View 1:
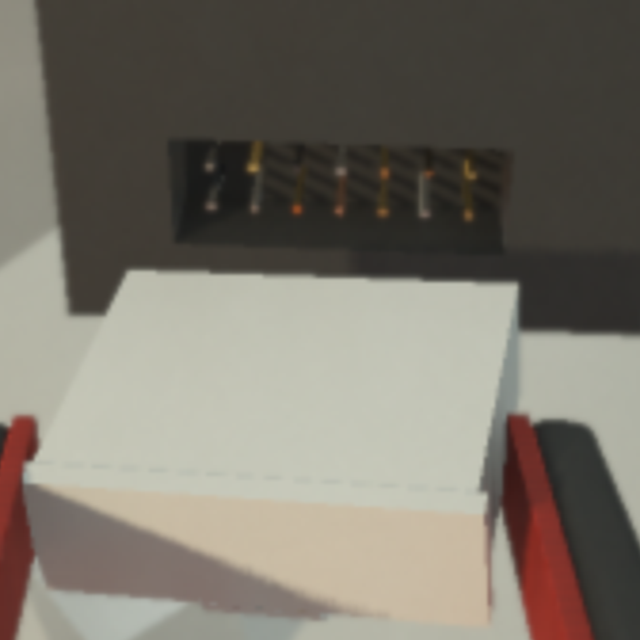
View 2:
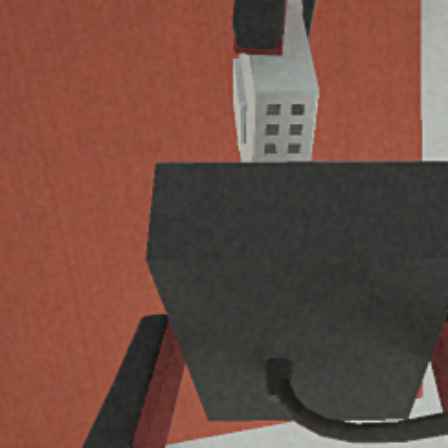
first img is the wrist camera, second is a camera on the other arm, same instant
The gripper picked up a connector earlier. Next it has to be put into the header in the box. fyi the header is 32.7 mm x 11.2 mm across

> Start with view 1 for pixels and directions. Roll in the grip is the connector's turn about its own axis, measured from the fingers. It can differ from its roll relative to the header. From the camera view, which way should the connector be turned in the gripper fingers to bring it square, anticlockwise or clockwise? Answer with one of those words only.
clockwise
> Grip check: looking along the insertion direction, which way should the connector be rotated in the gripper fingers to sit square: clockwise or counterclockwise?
Clockwise
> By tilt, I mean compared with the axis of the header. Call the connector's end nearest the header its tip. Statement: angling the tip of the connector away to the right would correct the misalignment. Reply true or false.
false
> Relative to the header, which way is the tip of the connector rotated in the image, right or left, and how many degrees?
Right, 8.3 degrees
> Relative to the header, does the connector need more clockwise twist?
Yes.
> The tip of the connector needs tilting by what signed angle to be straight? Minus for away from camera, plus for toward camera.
-7.9°
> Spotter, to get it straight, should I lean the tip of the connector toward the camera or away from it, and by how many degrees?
Away from the camera, 7.9°
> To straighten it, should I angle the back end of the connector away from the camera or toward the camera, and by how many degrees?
Toward the camera, 7.9 degrees
